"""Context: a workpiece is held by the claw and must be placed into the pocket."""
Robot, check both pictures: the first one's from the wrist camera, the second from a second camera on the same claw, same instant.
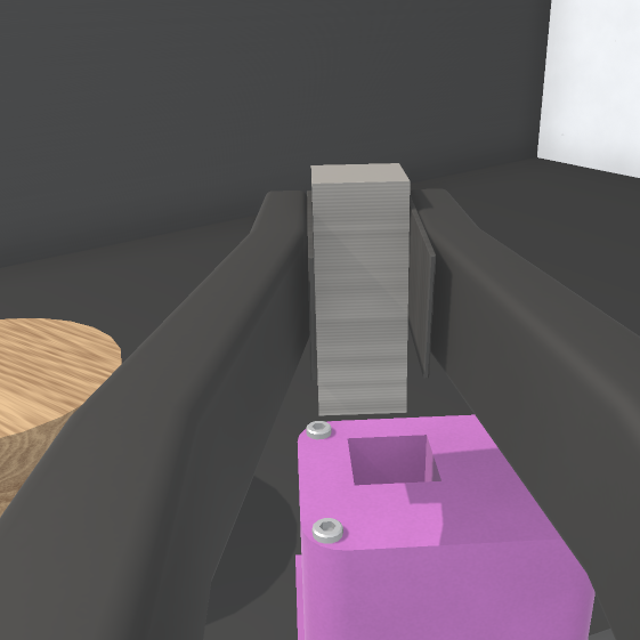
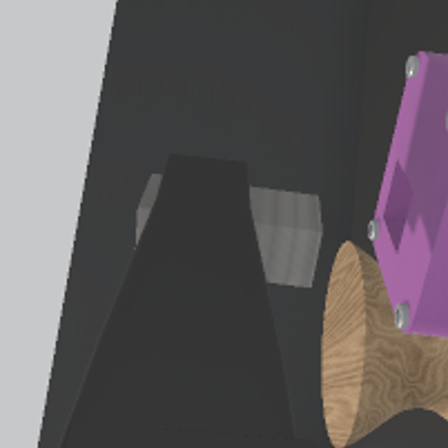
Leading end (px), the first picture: (359, 394)
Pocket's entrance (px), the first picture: (392, 458)
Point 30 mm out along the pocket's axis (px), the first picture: (394, 344)
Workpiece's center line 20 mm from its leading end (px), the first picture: (359, 307)
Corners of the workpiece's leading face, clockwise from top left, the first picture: (317, 377), (396, 375), (406, 412), (319, 415)
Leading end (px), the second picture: (315, 240)
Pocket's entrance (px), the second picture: (397, 205)
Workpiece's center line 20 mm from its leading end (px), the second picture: (242, 230)
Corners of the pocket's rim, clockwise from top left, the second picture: (397, 158), (413, 192), (397, 255), (383, 216)
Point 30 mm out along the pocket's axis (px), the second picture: (293, 192)
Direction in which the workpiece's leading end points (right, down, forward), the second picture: [0.99, 0.13, 0.00]
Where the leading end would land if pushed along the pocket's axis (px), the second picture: (397, 250)
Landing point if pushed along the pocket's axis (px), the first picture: (359, 483)

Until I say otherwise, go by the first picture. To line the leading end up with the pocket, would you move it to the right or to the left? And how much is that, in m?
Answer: 0.007 m right

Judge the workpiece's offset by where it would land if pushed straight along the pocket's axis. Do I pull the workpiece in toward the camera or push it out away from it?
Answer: Push it out away from the camera, 10 mm.

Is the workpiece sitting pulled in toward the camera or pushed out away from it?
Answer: Pulled in toward the camera, 10 mm.

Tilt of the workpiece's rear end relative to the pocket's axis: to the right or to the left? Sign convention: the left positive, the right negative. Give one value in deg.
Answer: +1

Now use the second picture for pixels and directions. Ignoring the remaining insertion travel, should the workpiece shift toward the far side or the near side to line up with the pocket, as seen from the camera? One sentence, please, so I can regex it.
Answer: It should shift toward the far side.

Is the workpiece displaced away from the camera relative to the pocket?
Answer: No
